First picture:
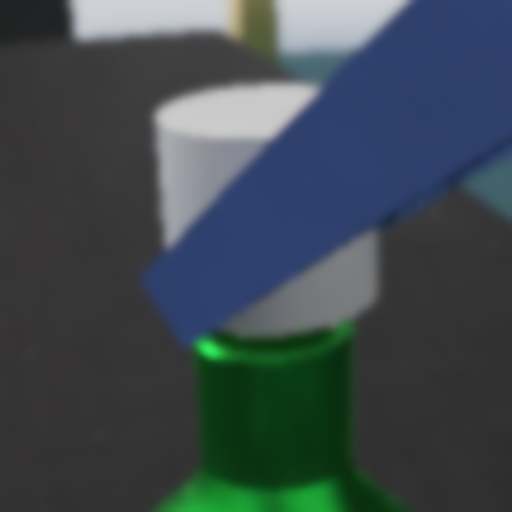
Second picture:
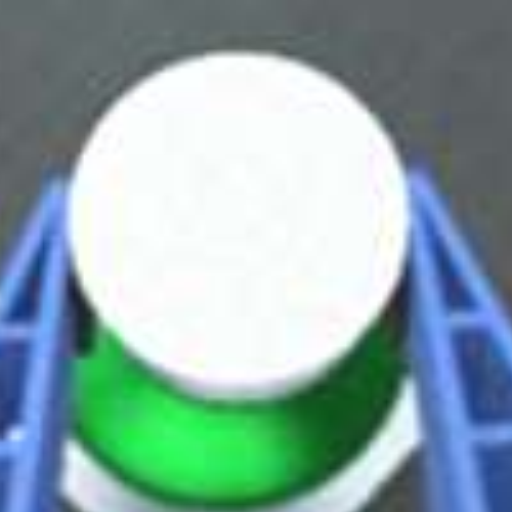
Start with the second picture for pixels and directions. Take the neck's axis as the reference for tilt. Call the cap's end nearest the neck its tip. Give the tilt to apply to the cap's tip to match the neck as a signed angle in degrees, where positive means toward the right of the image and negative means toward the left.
-2°
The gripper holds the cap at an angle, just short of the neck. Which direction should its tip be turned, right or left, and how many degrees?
Left, 2 degrees
